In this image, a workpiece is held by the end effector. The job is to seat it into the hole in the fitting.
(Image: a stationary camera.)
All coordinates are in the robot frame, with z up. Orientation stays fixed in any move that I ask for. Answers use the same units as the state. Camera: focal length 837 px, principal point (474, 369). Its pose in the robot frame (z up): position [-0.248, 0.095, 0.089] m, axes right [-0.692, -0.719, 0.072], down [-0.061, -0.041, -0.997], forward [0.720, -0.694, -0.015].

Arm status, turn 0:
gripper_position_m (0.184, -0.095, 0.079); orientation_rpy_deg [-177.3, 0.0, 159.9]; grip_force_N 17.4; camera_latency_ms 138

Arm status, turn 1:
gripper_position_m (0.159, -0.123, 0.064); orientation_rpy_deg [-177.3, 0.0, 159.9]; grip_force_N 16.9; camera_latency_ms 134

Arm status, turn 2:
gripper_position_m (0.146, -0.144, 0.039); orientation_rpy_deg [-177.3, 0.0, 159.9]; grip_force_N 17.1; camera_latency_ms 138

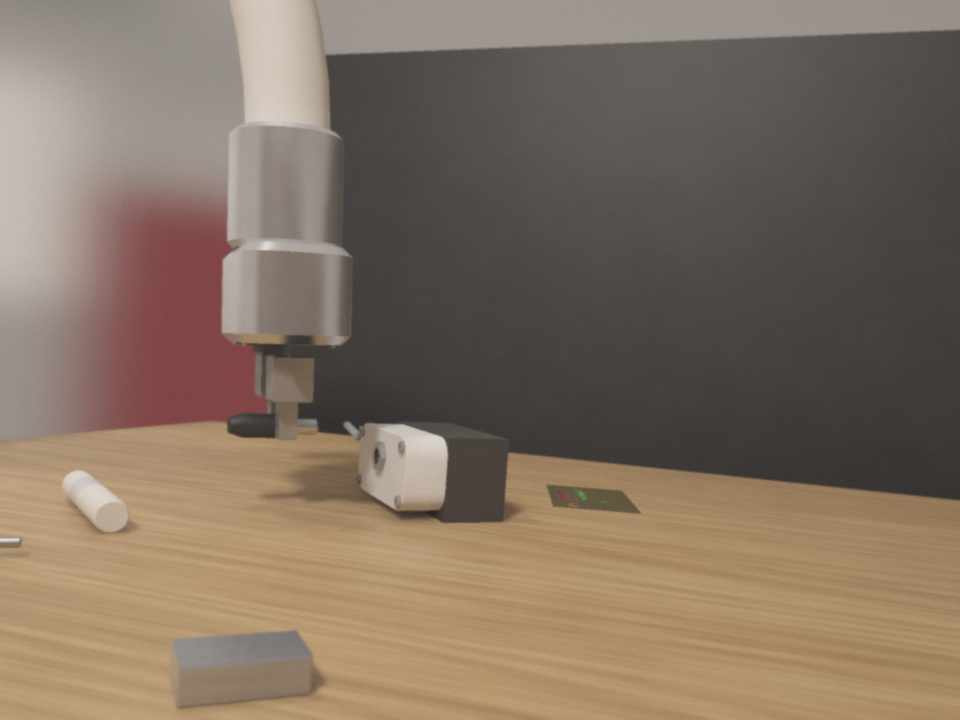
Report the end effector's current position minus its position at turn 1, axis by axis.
(-0.013, -0.021, -0.025)
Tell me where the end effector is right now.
(0.146, -0.144, 0.039)
